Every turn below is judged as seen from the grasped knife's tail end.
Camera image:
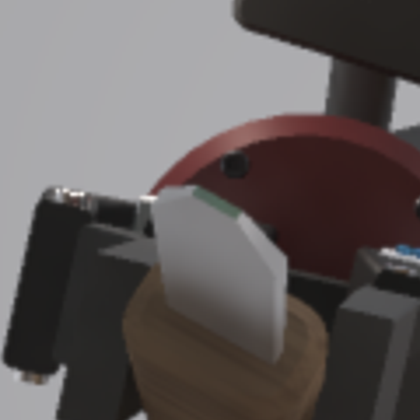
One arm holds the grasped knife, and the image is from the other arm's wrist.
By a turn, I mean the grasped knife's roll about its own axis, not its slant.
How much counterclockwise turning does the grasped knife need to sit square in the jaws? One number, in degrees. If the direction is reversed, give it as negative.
-17
